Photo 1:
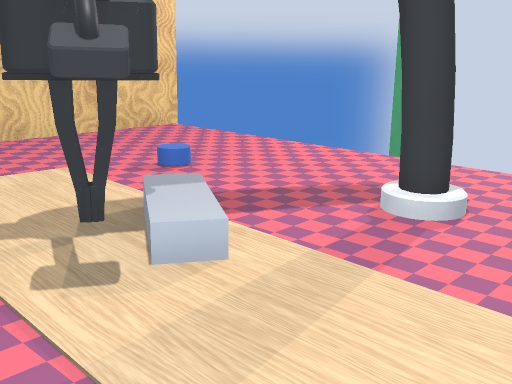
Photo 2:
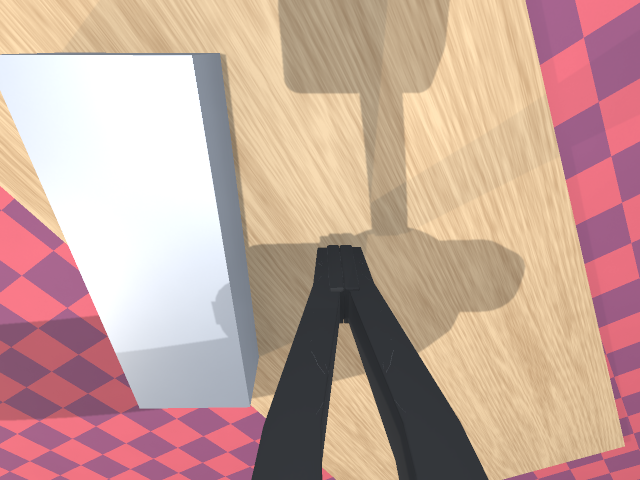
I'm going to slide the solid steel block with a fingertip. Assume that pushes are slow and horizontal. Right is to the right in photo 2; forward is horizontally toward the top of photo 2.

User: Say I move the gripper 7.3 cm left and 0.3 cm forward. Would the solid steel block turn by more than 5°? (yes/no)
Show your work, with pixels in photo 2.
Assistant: The push goes from [338, 261] to [186, 256].
In photo 2, it goes mostly left.
The center of mass is at [172, 262]. Projected to the push's height, it's at [175, 257].
The push's line passes through the center of mass.
Pushing left, through the center of mass, slides it with almost no turn.
Answer: no
